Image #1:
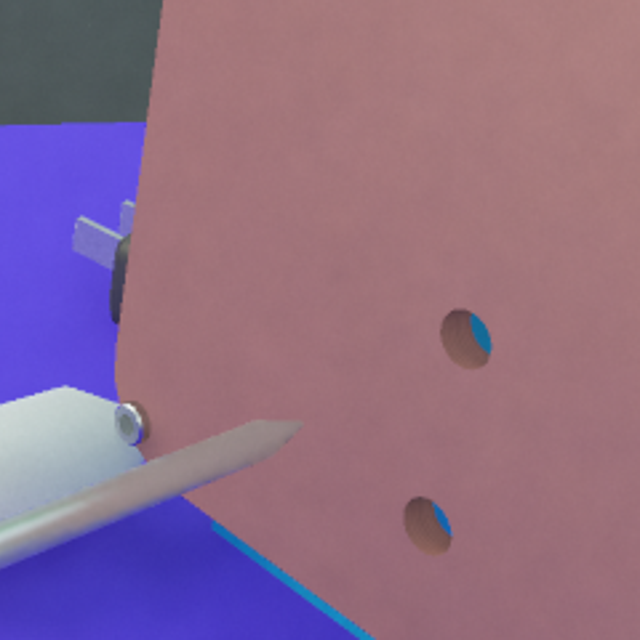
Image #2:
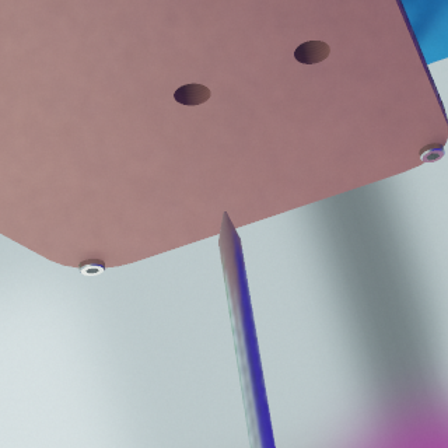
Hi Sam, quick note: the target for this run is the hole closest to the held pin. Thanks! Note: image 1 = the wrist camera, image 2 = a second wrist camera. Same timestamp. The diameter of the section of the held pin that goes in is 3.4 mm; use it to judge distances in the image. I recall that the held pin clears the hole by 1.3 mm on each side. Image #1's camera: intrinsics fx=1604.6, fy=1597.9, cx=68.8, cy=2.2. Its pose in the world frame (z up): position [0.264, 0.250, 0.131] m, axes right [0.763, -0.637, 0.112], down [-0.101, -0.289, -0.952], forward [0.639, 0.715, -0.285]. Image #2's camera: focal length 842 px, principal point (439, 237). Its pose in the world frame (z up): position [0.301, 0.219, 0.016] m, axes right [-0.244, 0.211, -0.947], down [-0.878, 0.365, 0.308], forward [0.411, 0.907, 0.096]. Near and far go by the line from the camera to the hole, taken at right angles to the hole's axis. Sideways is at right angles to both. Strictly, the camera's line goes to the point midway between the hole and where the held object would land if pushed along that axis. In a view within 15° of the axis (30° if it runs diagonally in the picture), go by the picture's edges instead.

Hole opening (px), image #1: (465, 339)
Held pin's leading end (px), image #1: (301, 423)
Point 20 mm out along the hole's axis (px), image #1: (328, 392)
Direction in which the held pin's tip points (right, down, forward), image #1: [0.76, -0.10, 0.64]
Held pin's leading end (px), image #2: (224, 212)
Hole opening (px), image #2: (192, 94)
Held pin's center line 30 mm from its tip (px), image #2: (255, 400)
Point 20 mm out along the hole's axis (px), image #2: (208, 199)
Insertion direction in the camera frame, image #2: [-0.24, -0.88, 0.41]
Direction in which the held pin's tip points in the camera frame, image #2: [-0.24, -0.88, 0.41]
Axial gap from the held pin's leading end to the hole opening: 23 mm
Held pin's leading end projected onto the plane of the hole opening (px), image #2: (205, 90)
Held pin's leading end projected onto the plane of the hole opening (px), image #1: (460, 359)
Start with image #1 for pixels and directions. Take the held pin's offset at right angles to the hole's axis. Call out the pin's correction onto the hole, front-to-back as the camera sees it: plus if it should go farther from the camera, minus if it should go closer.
-2 mm
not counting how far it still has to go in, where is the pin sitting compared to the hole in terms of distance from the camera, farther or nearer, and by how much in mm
farther, 2 mm
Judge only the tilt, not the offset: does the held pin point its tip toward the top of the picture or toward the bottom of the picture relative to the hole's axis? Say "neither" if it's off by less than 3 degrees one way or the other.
neither
